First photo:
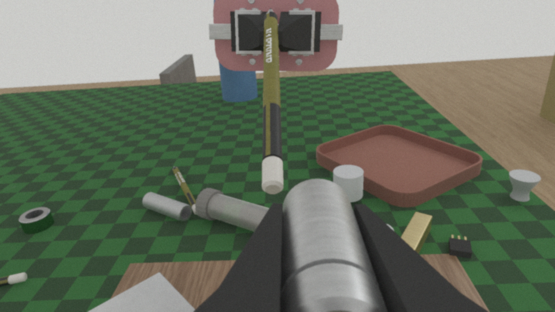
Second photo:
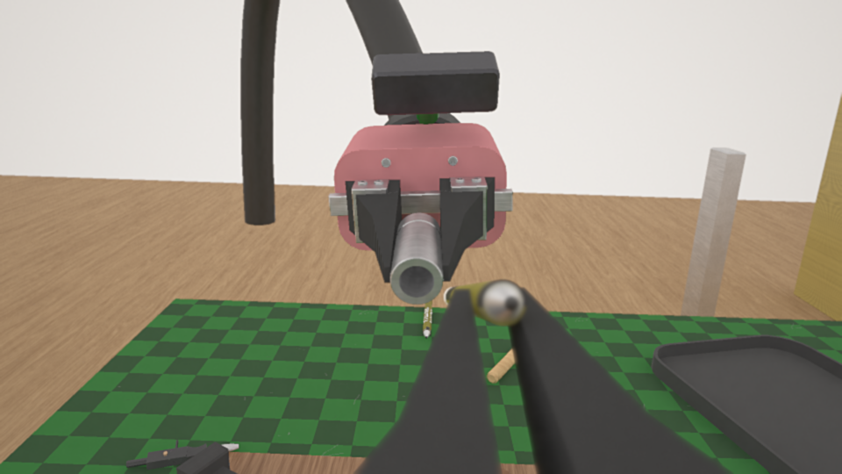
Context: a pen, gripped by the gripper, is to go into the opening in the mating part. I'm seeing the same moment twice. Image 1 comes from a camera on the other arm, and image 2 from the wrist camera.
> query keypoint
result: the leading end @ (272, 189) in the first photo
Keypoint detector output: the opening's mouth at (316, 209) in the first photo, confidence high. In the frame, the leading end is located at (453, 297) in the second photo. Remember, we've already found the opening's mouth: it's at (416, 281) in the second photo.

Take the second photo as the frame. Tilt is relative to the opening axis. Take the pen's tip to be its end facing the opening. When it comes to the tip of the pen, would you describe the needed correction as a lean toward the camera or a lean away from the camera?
Toward

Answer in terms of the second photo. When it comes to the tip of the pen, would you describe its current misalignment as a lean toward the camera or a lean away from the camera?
Away

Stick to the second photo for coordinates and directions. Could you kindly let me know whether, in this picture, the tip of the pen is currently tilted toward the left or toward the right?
The tip is tilted toward the left.

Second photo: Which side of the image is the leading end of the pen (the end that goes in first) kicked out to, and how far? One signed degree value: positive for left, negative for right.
2°
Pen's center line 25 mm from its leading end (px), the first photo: (272, 135)
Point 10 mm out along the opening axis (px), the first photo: (314, 194)
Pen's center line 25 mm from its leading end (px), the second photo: (458, 297)
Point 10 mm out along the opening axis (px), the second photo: (415, 294)
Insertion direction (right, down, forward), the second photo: [0.02, -0.37, 0.93]
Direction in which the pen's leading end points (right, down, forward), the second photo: [-0.01, 0.10, 1.00]
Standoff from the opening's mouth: 0.0129 m
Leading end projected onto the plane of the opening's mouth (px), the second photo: (452, 280)
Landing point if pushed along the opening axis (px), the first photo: (271, 208)

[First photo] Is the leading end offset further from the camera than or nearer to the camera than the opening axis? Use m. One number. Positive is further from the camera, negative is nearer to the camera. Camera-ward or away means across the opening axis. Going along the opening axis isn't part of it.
-0.0008

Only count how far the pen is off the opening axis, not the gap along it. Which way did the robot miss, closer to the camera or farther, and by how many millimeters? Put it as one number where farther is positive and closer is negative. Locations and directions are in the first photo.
-0.8 mm
